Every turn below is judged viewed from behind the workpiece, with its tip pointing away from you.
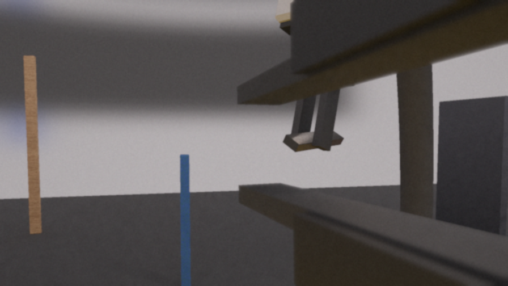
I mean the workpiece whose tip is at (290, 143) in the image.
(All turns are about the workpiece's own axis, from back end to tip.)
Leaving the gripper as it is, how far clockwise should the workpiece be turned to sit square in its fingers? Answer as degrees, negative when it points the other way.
+31

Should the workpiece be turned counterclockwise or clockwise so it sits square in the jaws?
Clockwise
